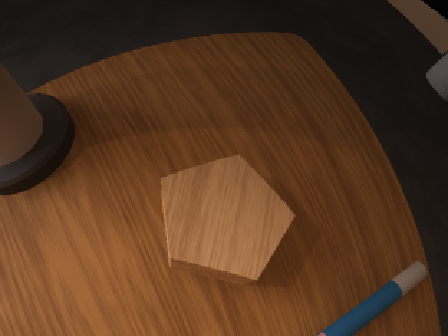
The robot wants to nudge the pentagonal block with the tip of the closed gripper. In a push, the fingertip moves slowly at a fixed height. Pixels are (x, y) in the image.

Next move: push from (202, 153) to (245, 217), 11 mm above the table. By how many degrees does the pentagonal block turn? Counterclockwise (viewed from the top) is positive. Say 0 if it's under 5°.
-40
